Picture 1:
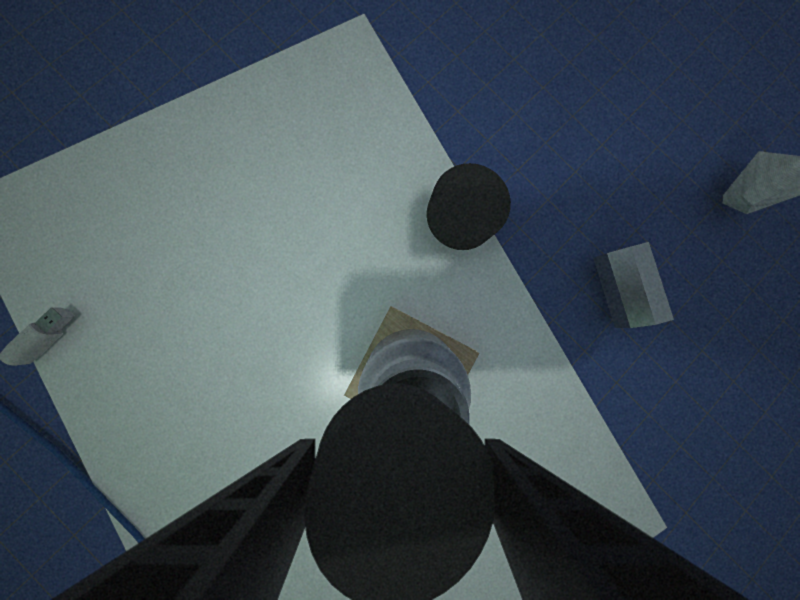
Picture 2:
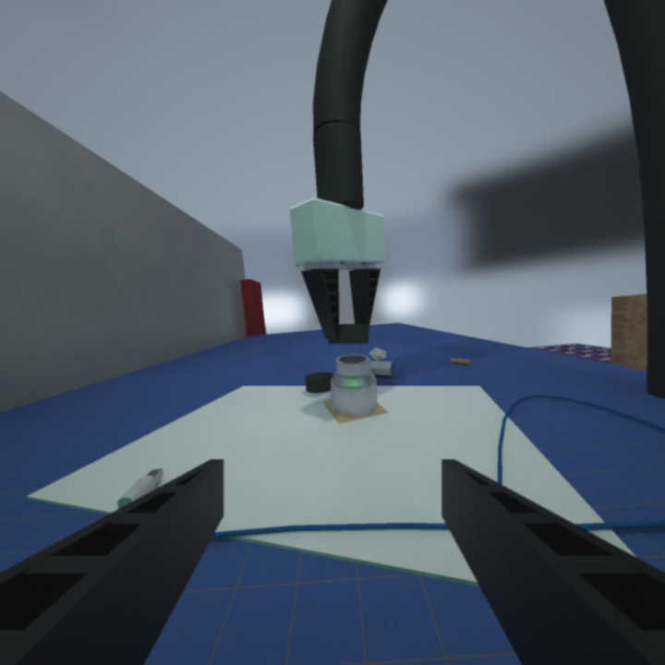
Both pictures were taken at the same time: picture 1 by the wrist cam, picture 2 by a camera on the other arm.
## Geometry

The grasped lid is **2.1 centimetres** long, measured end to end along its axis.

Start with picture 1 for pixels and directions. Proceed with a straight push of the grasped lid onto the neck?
Not yet. Swing the grasped lid's rear end 10.3° left and 6.5° away from the camera, pivoting on its leading end. Move the grasped lid 9.1 mm right and 2.5 mm towards the camera. Then slide it straight on.
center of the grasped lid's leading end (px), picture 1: (392, 459)
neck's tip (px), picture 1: (418, 419)
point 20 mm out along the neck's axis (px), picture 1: (422, 448)
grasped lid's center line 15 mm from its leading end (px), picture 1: (401, 486)
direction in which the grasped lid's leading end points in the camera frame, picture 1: [-0.17, 0.10, 0.98]
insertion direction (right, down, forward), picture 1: [0.00, -0.02, 1.00]
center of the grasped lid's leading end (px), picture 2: (348, 343)
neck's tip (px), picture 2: (352, 358)
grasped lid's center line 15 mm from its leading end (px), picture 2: (348, 329)
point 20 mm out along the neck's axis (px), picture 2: (351, 342)
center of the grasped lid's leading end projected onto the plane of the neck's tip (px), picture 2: (349, 361)
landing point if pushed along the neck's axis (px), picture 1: (394, 426)
